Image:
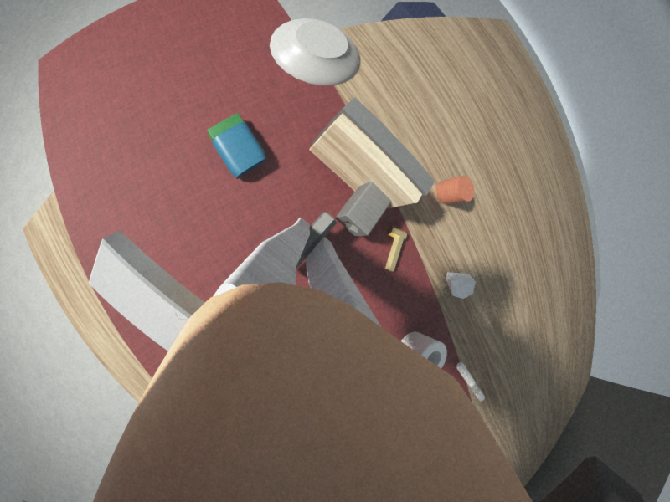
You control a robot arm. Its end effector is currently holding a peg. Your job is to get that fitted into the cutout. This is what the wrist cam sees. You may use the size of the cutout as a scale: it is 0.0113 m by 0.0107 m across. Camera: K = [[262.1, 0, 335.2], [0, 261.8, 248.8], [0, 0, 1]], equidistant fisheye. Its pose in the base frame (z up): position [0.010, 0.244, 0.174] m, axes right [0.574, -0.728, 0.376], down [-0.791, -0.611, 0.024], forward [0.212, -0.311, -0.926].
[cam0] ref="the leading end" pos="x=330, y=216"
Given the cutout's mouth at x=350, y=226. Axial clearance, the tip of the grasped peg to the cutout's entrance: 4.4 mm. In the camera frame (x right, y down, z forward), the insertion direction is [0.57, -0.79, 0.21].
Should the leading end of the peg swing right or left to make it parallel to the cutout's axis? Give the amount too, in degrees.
5° left
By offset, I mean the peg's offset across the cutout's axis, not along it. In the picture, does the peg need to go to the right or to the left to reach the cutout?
It needs to go to the right.
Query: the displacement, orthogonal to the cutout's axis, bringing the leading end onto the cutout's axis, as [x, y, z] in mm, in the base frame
[0.0, -14.9, -2.5]
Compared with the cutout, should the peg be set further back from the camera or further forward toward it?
Further back
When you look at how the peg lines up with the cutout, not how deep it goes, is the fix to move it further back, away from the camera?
Yes
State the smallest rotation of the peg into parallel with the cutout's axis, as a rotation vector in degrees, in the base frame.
[0, 11, 2]
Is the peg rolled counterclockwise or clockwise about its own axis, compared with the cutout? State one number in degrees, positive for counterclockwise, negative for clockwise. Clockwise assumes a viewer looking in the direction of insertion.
2
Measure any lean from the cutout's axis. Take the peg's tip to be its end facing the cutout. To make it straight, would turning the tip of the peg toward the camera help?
No
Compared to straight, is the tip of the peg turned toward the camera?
Yes
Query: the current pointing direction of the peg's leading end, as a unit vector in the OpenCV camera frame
[0.66, -0.75, 0.04]
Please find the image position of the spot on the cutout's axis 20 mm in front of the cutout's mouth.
x=332, y=252
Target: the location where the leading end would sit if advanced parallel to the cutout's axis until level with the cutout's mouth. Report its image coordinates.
x=335, y=210
